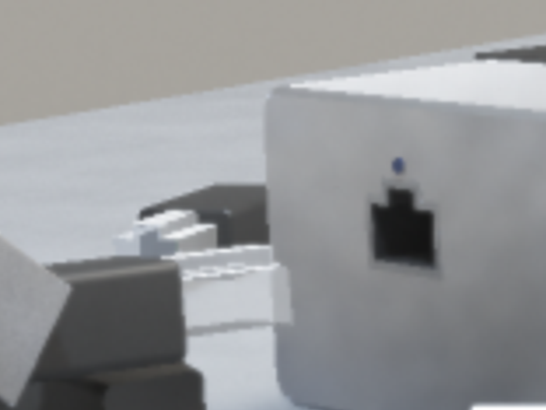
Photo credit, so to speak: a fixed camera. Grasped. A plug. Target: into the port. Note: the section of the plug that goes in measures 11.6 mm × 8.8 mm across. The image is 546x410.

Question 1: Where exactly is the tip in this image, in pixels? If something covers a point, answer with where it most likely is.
(268, 292)

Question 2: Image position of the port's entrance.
(403, 235)

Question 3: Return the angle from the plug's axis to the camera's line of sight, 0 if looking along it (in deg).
63

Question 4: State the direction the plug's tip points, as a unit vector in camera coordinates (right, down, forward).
[0.90, -0.04, 0.44]

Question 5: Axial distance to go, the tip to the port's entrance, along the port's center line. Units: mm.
22.5 mm

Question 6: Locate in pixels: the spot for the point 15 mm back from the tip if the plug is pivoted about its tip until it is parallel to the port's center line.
(163, 310)

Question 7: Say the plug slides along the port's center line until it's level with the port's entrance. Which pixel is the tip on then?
(417, 268)

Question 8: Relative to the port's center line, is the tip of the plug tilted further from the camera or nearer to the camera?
Nearer

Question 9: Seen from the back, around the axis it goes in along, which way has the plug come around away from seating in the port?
Counterclockwise

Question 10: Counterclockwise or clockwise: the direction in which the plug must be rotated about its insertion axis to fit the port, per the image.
clockwise

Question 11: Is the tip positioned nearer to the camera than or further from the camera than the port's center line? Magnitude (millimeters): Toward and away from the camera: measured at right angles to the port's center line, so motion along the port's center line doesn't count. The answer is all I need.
1.7 mm nearer

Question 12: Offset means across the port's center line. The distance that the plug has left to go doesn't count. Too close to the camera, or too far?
Too close.
